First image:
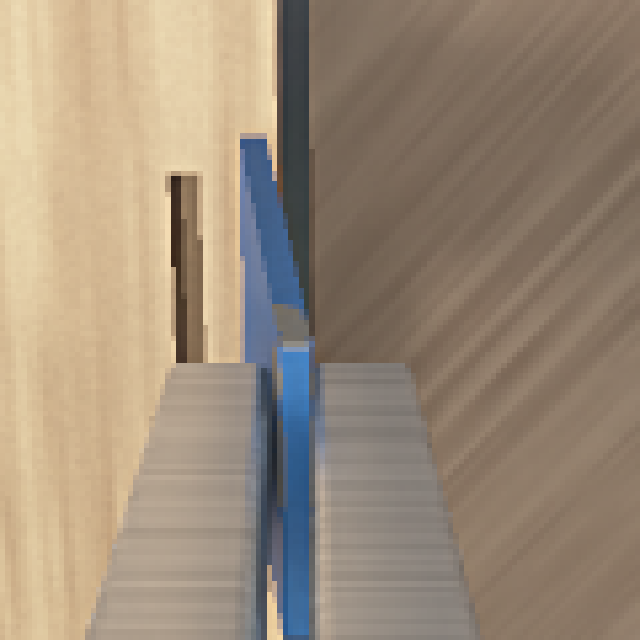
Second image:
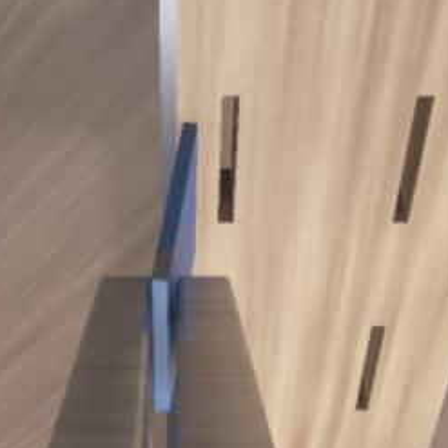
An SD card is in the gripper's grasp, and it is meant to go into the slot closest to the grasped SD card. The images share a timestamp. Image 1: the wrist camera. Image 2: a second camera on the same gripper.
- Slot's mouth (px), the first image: (188, 309)
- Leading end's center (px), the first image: (254, 269)
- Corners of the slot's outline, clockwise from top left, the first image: (168, 173), (199, 173), (207, 436), (178, 436)
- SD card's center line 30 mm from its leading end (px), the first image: (293, 482)
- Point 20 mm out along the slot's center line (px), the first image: (171, 432)
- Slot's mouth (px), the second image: (228, 163)
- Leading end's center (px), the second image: (189, 188)
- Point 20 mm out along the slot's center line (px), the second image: (233, 263)
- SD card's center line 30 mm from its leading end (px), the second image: (162, 337)
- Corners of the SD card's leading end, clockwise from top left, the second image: (183, 121), (198, 122), (195, 249), (182, 248)
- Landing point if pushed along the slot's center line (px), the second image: (189, 184)
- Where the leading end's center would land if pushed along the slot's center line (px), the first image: (254, 264)

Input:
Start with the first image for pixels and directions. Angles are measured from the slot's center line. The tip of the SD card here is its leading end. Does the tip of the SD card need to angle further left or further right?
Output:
Further right

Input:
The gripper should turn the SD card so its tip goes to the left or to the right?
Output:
So the tip goes to the right.

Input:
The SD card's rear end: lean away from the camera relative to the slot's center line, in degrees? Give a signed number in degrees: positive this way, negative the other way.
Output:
2

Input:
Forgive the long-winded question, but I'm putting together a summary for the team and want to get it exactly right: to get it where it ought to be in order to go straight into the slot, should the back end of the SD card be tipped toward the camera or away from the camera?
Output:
Toward

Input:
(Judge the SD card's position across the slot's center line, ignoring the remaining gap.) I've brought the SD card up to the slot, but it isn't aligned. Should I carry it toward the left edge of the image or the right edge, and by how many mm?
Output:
The left edge, 5.0 mm

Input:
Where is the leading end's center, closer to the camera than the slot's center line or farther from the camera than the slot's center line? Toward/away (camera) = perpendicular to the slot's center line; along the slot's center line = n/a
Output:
Closer

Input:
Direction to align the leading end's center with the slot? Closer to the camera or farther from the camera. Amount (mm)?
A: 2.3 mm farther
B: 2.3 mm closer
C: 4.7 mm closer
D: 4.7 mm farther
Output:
D

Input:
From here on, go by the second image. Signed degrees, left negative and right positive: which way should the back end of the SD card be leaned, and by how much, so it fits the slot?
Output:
+7°
